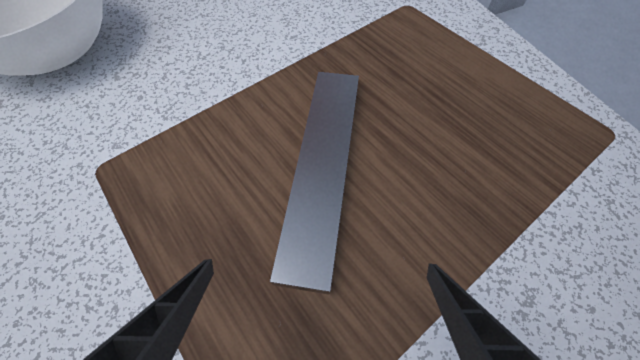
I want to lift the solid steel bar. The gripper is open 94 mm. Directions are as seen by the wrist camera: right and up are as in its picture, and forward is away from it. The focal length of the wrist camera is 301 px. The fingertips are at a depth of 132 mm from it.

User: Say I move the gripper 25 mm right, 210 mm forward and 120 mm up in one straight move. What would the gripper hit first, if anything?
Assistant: The table

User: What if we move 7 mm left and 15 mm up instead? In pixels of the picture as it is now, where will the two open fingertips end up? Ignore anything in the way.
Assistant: [197, 232] and [411, 236]

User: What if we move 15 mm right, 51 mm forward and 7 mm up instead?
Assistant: [266, 230] and [421, 233]

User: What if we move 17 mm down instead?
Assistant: [212, 305] and [427, 310]

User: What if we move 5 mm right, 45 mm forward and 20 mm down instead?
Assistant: [248, 278] and [409, 282]
